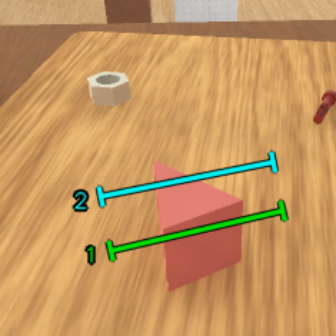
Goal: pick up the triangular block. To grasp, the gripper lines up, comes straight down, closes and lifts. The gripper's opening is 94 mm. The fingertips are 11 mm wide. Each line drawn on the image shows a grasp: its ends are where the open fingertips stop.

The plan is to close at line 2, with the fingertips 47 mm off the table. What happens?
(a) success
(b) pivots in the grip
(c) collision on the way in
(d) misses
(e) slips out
d
